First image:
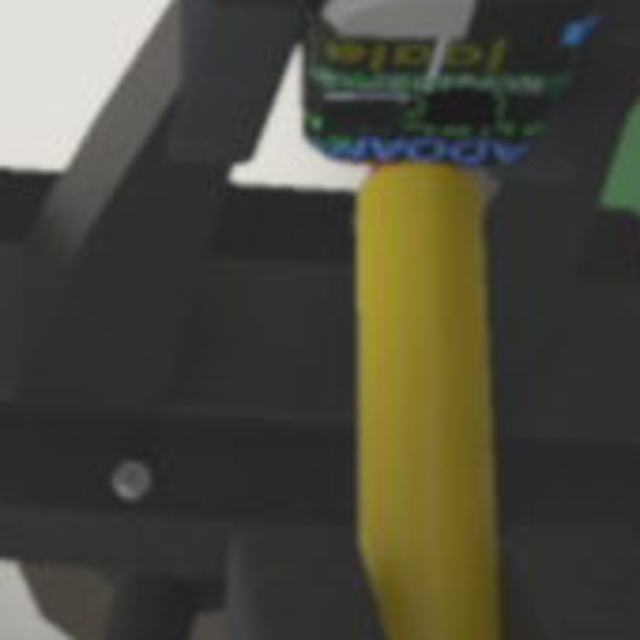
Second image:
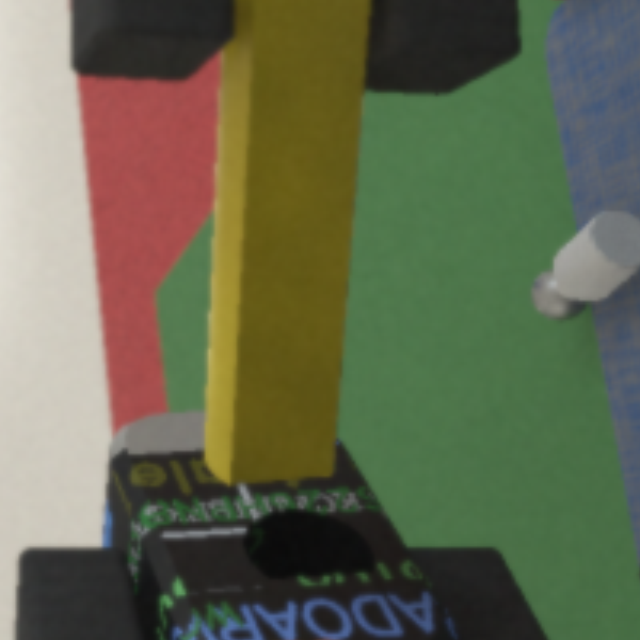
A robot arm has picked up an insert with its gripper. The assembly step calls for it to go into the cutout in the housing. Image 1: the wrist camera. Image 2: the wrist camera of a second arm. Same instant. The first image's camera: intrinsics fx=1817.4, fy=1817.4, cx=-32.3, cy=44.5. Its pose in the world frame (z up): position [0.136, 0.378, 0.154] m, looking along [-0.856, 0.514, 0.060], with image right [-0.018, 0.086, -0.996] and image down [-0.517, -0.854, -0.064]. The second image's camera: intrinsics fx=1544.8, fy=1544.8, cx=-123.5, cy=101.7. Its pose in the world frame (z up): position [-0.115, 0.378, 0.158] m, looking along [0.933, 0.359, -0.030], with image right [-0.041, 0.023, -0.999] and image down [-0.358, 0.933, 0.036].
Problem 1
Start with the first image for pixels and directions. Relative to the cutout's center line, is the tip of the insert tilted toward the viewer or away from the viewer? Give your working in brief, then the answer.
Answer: If it were straight, the insert would be seen about 66° from end-on
It's seen about 63° from end-on
Its rear end leans 66 - 63 = 3° toward the viewer, so its tip points away from the viewer
So: Away

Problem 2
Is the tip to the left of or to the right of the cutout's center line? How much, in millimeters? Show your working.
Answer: Tip at [418, 188], cutout at [454, 113]
Gap along the axis ≈ 8.1 mm
Pushed straight in, it lands at [413, 104]
Its miss has a component of 40.0 px to the left
Scale that way ≈ 11.45 px/mm
Offset = 40.0 / 11.45 = 3.5 mm
So: Left, 3.5 mm

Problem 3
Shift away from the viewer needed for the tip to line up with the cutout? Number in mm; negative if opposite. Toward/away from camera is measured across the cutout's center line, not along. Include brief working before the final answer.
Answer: The first image: tip at [418, 188], cutout at [454, 113]
The second image: tip at [268, 462], cutout at [308, 550]
Let g be the gap along the axis, d the offset away from the first image's camera, and s the offset to the right in the first image
s ≈ -3.5 mm
In the first image it looks 6.4 mm out along the axis: 0.9 g + 0.44 d = 6.4
In the second image it looks 6.2 mm out along the axis: 0.78 g - 0.51 d + 0.36 s = 6.2
Solving: g = 8.2 mm, d = -2.1 mm
So: 2.1

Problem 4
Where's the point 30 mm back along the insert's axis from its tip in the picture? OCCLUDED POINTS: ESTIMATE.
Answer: [427, 526]

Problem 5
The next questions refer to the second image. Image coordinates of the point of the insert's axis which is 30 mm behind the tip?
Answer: [289, 127]

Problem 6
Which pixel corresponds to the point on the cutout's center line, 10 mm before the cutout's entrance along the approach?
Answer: [322, 453]

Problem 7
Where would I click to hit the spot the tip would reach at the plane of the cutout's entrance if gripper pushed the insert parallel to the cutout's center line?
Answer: [258, 541]
